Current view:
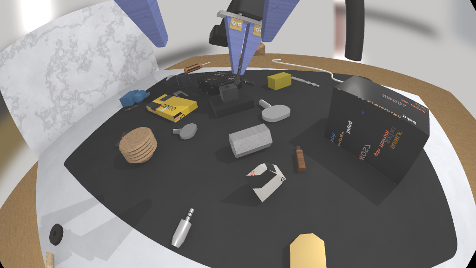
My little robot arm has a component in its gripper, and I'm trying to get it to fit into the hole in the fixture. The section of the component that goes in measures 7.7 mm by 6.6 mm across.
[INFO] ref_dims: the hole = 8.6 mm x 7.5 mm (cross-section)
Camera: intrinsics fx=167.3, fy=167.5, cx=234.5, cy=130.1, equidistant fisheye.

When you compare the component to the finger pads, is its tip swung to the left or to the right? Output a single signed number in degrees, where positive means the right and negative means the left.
0

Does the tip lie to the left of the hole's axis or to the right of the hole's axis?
Right

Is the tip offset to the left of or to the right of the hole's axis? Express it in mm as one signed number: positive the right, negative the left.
13

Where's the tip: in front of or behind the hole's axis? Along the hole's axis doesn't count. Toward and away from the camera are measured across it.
In front

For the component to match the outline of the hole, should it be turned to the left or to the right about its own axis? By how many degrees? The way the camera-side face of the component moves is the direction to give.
Unclear from this view: somewhere between 12 degrees left and 76 degrees right. A closer look or another angle would help.

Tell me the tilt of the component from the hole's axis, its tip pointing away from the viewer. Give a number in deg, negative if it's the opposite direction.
-15

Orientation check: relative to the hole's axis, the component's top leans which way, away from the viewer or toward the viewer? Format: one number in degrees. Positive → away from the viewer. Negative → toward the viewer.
15

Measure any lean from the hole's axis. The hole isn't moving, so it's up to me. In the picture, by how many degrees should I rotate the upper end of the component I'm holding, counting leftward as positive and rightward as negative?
19°

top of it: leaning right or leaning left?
right

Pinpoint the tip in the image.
(235,84)

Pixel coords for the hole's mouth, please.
(227,86)

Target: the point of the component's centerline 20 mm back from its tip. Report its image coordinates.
(238,71)

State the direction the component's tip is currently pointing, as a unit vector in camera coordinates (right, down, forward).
[-0.17, 0.92, 0.34]

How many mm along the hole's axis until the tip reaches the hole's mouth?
11 mm

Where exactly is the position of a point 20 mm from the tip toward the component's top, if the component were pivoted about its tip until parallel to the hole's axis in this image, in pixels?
(233,71)
